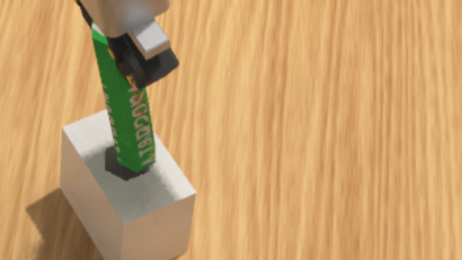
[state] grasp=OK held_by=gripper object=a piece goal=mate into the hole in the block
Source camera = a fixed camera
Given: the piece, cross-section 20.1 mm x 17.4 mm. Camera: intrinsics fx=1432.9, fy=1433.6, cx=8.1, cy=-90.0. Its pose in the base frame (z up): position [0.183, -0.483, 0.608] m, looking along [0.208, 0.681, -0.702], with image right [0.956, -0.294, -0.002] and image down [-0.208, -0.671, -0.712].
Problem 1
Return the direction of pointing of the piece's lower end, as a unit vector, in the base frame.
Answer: [0.19, 0.08, -0.98]
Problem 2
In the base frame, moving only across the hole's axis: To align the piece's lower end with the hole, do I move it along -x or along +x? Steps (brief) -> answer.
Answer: Move right ≈ -4.4 mm, along [0.90, -0.43, 0.00]
Move farther from the camera ≈ -3.0 mm, along [0.43, 0.90, 0.00]
x: -4.4 × 0.9 + -3.0 × 0.43 = -5.2 mm
So: -x
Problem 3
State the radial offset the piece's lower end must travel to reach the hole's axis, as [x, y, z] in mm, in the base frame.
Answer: [-5.3, -0.9, 0.0]
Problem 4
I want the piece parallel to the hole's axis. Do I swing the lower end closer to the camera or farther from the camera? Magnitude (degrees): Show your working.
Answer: If it were straight, the piece would be seen about 36° from end-on
It's seen about 28° from end-on
Its top leans 36 - 28 = 8° closer to the camera, so its lower end points farther from the camera
So: Closer, 8 deg
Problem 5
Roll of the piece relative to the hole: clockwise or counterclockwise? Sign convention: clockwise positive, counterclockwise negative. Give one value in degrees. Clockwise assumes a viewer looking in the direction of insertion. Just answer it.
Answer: 0
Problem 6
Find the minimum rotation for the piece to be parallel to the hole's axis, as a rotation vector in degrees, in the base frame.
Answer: [-5, 11, 0]
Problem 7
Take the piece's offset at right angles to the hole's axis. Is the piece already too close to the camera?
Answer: No
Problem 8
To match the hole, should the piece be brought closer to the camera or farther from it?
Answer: Closer
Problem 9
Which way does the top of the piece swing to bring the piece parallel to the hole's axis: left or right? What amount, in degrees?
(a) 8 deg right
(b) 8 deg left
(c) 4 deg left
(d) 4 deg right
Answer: a
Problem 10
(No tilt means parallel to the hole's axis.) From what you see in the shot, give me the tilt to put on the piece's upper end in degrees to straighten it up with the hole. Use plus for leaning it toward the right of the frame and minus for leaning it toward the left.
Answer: 8°
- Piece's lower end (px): [136, 153]
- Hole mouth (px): [126, 159]
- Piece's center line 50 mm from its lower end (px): [126, 99]
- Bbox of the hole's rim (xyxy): [105, 140, 148, 179]
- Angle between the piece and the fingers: 0 deg
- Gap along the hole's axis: 2.1 mm
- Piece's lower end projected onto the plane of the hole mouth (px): [136, 155]
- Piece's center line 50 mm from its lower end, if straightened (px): [143, 86]
